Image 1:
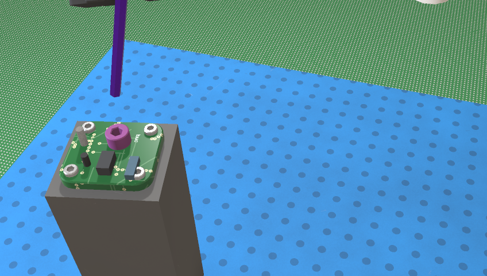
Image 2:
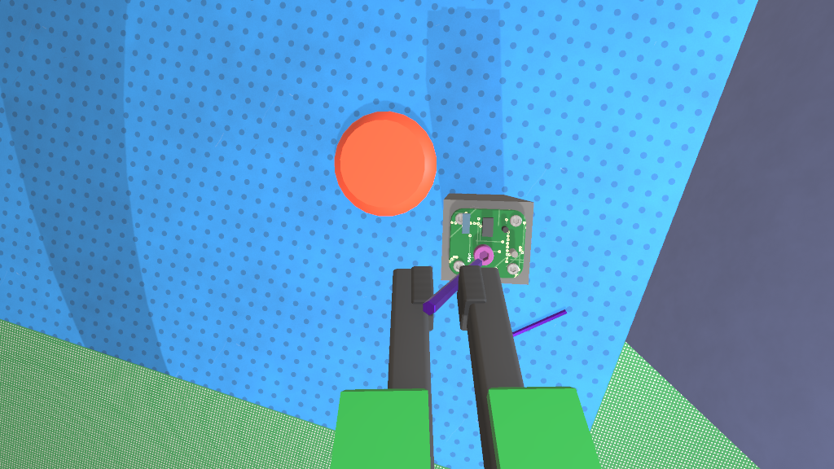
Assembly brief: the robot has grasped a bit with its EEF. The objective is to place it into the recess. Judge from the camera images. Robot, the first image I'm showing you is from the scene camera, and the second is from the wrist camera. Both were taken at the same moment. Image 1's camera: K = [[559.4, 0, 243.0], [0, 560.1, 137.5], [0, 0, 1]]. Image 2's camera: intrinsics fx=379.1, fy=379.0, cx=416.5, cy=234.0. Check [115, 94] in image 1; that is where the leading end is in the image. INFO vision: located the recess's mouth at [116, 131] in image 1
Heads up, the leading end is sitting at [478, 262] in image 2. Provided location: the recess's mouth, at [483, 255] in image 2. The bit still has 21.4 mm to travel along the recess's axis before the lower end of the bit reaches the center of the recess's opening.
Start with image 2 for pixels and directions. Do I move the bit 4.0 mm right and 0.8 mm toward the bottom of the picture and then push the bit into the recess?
Not yet. Tilt the bit's tail end 15 deg right, pivoting on its leading end. Turn it 2 deg clockwise, as seen from its tail end. Then make that move, and slide it straight in.
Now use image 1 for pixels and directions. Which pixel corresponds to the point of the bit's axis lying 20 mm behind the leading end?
[117, 54]
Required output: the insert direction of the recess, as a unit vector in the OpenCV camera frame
[0.04, 0.70, 0.71]
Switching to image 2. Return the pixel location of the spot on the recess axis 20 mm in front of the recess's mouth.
[486, 264]
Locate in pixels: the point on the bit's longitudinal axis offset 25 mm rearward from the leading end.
[465, 274]
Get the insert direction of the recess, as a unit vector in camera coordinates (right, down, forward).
[0.11, -0.13, 0.99]
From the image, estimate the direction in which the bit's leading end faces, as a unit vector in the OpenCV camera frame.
[0.35, -0.12, 0.93]
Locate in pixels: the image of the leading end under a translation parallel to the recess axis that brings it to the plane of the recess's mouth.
[475, 254]
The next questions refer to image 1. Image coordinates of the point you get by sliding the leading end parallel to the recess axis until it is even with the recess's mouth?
[125, 132]
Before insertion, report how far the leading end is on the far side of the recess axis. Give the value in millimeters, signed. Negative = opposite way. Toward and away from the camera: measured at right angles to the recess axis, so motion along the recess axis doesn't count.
-2.3
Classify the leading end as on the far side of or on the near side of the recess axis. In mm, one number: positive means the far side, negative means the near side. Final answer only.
-2.3
